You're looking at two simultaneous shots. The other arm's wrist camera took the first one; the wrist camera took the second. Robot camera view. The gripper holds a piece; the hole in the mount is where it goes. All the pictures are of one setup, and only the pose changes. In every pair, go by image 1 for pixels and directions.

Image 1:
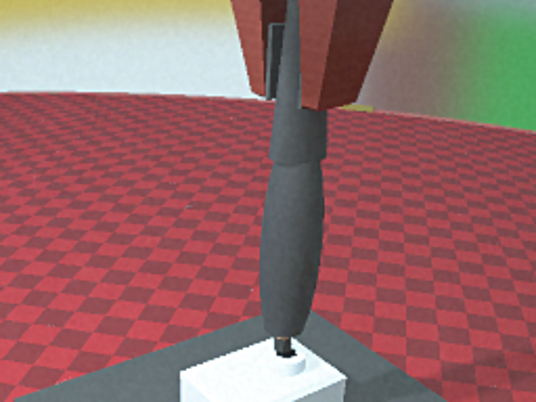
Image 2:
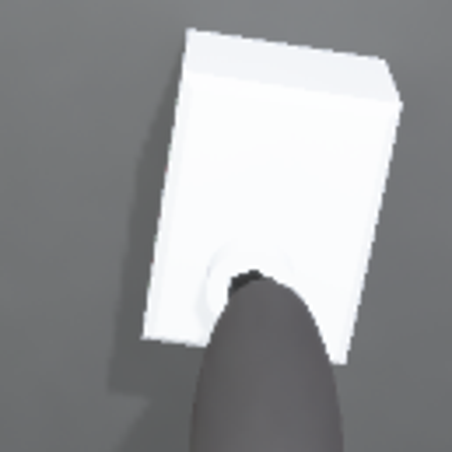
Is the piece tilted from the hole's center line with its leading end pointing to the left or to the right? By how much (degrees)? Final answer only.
Left, 1°

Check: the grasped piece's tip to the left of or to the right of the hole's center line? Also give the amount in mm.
Left, 1.2 mm

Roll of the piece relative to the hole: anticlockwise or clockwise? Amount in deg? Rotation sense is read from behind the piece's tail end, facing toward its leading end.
Clockwise, 5°
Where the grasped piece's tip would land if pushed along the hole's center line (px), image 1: (281, 349)
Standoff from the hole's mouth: 0.5 mm

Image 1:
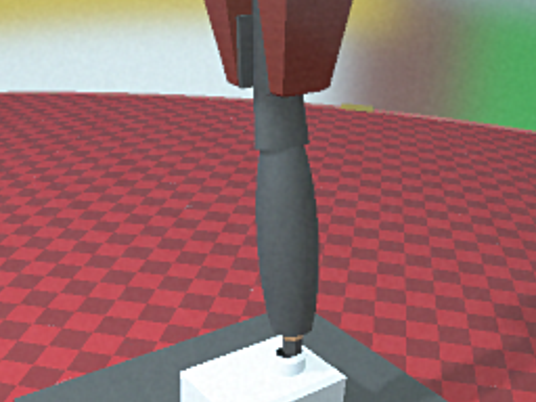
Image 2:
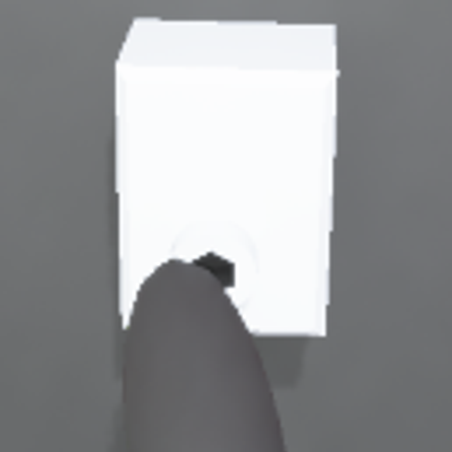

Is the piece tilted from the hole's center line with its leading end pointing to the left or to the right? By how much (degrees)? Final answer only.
Right, 6°

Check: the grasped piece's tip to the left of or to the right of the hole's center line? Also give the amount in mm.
Right, 1.8 mm

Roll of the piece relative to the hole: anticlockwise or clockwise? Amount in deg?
Anticlockwise, 4°
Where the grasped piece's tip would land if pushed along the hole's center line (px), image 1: (292, 361)
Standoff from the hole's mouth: 3.0 mm

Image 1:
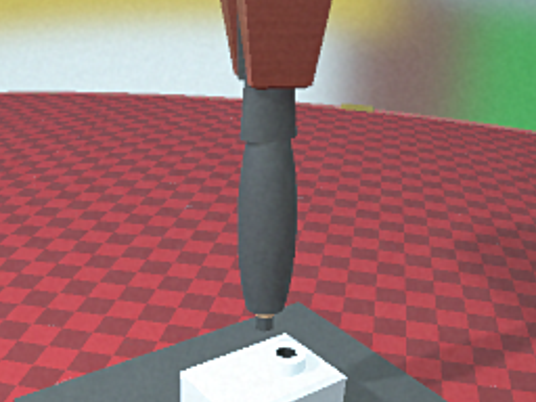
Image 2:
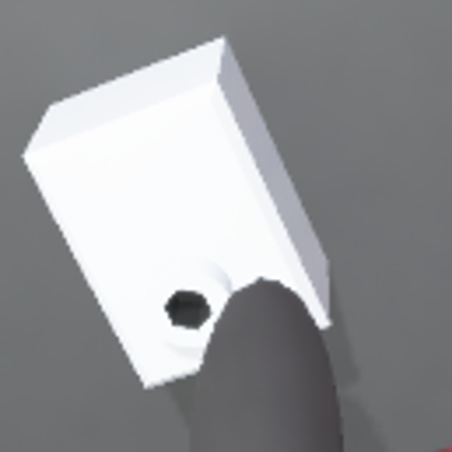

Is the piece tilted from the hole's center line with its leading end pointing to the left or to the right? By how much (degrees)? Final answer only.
Right, 1°

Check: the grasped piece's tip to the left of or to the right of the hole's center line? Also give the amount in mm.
Left, 6.2 mm

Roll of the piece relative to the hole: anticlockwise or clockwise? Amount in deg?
Clockwise, 7°
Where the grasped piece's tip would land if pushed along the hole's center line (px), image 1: (264, 334)
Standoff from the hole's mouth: 2.5 mm

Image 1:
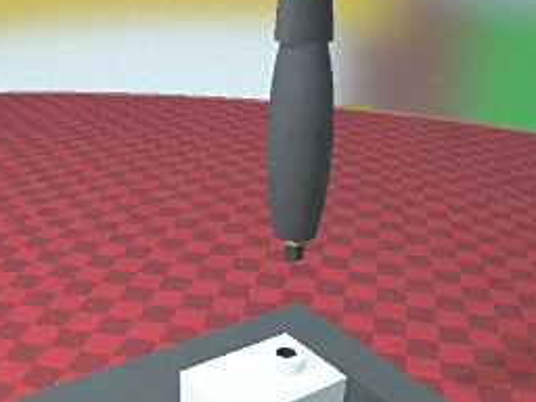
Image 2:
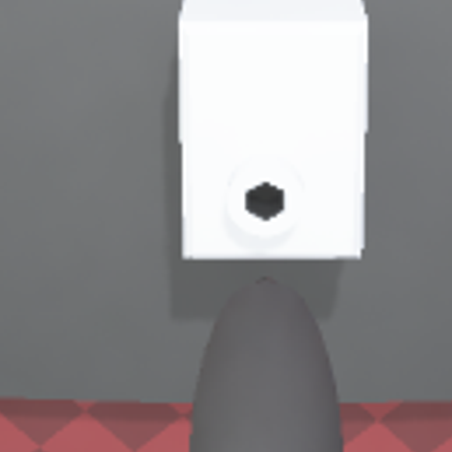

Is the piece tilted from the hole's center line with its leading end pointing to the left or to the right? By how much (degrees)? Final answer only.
0°

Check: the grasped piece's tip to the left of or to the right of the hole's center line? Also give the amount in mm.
0.0 mm

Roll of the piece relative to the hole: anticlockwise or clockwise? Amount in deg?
0°
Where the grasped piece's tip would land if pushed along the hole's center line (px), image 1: (286, 352)
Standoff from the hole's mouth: 27.5 mm
